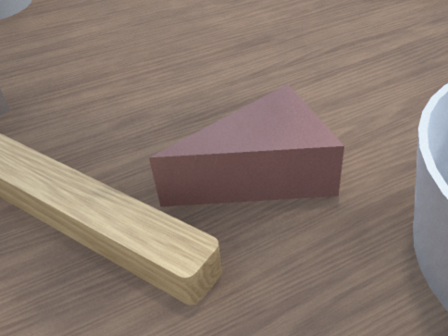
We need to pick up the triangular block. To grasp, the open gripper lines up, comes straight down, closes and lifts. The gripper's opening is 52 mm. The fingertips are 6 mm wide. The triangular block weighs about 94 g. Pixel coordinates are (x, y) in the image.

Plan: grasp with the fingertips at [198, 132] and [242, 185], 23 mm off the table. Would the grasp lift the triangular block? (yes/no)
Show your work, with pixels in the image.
Way in: clear.
The fingers overlap it by 12 mm from their tips.
Width at the pads: 27 mm
Once gripped, the pads press on it about 20° from head-on.
Weight: about 94 g
Center of mass: [262, 151], 25 mm horizontally from the middle of where it's gripped
The pads can hold that.
Answer: yes
